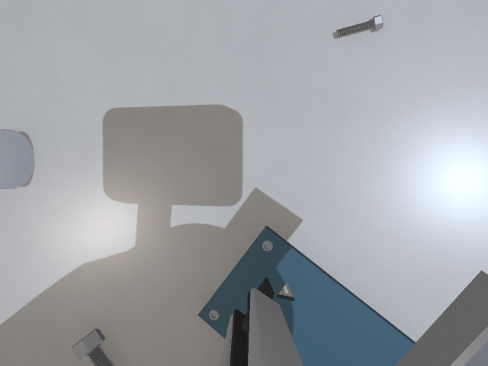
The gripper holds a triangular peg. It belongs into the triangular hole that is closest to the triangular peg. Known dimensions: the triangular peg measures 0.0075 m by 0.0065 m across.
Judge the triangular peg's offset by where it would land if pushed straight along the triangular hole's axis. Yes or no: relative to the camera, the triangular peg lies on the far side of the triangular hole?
No
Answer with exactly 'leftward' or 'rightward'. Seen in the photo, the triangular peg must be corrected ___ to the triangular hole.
rightward
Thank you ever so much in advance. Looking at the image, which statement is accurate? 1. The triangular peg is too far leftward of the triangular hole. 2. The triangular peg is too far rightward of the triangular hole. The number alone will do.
1
